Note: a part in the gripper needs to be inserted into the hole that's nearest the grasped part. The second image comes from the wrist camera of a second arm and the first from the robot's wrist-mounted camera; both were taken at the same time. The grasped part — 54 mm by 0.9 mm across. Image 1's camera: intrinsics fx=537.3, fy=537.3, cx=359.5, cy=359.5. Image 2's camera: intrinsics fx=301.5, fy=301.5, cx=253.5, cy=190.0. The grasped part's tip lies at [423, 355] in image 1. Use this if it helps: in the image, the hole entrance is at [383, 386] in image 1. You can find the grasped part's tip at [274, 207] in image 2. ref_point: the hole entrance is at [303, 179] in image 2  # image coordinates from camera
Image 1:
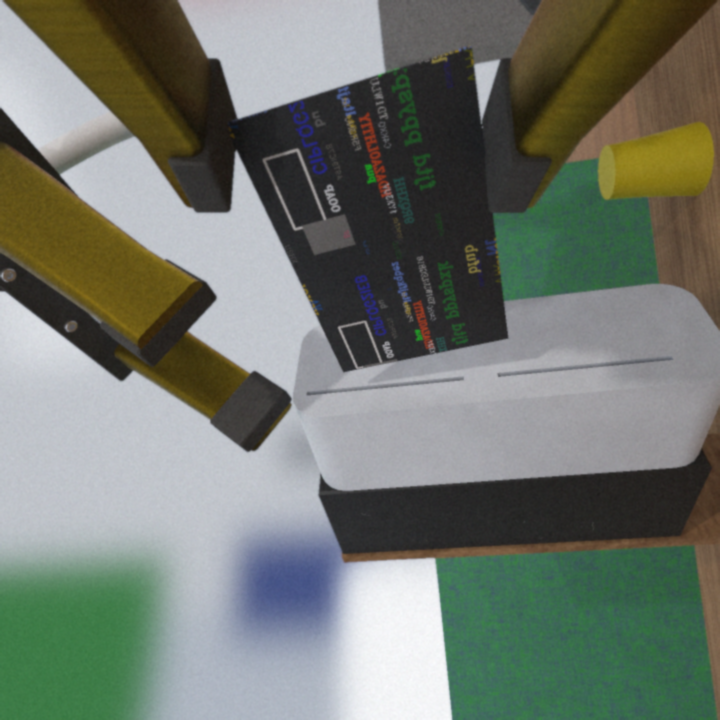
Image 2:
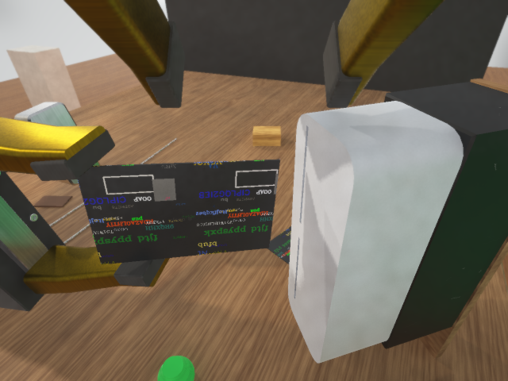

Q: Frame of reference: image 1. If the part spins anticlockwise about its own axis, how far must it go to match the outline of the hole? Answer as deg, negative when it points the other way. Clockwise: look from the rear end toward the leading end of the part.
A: -2
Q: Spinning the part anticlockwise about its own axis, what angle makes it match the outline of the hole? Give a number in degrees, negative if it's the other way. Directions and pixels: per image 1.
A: -2
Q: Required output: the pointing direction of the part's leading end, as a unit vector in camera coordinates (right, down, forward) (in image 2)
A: [0.98, -0.06, 0.21]
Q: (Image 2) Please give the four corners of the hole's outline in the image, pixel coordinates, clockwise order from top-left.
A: [306, 126], [308, 128], [301, 223], [299, 221]
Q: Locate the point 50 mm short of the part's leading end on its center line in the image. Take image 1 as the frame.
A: [384, 228]
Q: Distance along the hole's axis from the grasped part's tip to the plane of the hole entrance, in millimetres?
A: 14.2 mm
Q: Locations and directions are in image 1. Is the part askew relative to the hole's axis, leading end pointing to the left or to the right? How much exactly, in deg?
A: Right, 7°
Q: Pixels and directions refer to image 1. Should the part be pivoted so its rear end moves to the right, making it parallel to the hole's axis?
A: Yes
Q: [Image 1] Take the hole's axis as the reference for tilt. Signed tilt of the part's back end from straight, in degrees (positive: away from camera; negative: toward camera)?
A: -4°
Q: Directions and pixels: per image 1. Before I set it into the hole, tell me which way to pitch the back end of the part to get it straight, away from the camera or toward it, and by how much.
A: Away from the camera by 4°
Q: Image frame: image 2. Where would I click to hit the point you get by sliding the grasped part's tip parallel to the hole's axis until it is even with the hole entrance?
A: [300, 202]
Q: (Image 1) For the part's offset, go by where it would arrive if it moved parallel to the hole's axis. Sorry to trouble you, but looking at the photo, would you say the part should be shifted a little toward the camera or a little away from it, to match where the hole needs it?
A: away
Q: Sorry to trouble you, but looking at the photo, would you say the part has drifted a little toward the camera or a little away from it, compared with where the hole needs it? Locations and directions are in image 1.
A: toward
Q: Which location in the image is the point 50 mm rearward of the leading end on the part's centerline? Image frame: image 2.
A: [172, 214]
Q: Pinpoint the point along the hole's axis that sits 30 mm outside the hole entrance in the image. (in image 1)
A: [369, 319]
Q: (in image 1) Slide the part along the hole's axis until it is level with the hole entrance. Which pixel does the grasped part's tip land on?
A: [427, 385]
